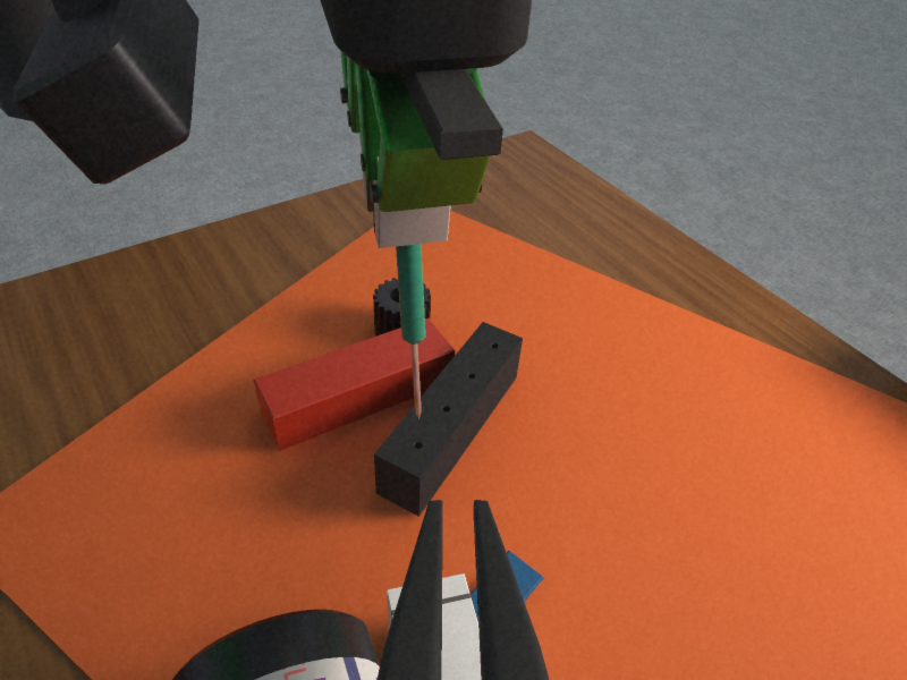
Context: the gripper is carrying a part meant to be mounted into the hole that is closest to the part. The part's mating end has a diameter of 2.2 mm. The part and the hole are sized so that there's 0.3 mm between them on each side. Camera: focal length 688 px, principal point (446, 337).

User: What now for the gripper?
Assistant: Swing the part's tail end 4° right and 17° to the near side, pivoting on its leading end. Then push it straight in.
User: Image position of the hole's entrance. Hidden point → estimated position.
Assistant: (418, 445)
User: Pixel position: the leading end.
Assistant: (418, 419)
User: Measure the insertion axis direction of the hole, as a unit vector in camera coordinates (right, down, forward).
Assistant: [-0.04, 0.72, 0.69]
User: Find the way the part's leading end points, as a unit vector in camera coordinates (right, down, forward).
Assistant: [0.03, 0.89, 0.46]
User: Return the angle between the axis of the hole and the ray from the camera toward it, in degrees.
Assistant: 37°
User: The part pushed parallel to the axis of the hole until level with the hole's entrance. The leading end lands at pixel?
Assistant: (418, 444)
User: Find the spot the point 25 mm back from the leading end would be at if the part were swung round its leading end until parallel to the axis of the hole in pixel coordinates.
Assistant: (419, 369)
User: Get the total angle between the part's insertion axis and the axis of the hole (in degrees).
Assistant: 17°
